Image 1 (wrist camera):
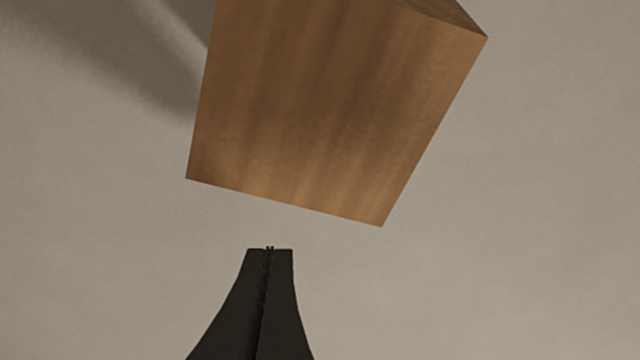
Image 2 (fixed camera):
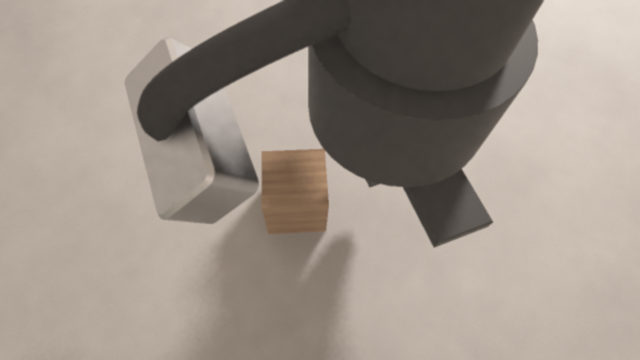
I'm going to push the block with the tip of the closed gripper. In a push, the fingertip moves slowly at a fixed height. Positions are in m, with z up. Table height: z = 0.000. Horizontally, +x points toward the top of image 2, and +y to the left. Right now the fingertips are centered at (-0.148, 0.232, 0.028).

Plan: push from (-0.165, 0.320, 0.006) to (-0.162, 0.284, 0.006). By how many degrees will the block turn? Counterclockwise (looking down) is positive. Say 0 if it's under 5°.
18
